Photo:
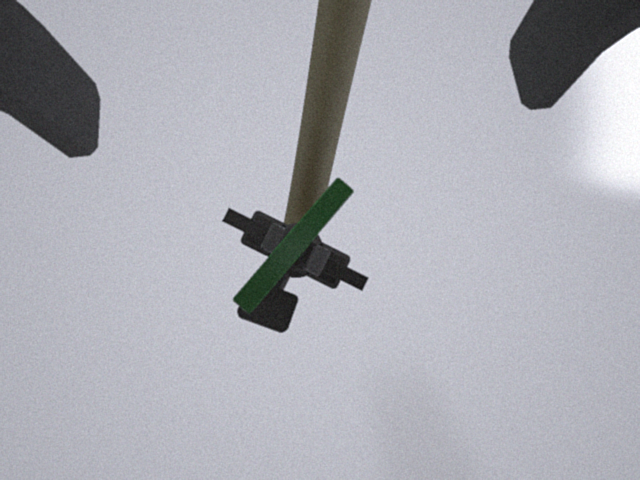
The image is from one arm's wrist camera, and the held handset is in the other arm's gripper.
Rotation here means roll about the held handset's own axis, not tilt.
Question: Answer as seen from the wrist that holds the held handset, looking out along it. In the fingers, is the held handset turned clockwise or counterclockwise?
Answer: Counterclockwise
